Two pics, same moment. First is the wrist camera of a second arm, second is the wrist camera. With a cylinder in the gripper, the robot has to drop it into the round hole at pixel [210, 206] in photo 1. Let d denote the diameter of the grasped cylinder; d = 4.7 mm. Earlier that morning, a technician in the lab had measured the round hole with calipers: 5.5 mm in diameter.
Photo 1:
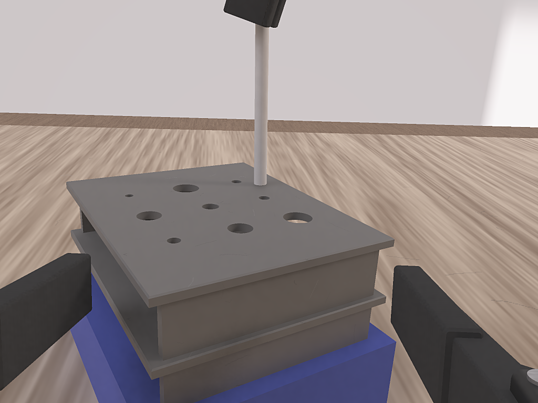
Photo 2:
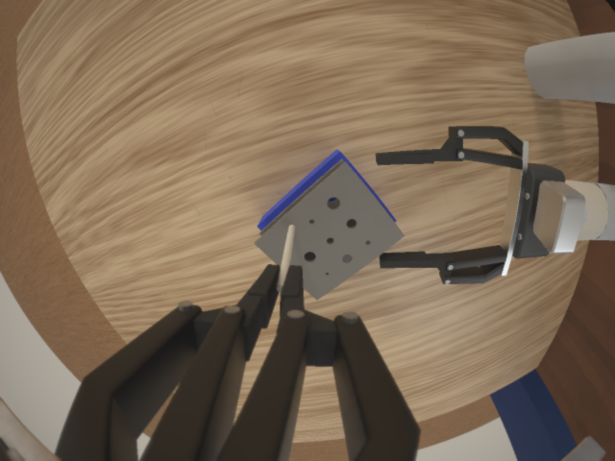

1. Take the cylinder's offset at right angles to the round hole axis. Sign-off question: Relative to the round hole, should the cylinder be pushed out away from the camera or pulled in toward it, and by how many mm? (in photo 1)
In toward the camera, 25 mm

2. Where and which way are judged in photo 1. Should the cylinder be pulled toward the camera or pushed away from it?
pulled

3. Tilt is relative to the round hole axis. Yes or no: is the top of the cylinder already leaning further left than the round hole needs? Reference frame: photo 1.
yes

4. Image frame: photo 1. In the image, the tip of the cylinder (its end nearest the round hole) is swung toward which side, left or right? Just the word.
right

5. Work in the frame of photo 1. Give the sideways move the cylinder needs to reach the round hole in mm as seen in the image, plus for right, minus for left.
-17 mm
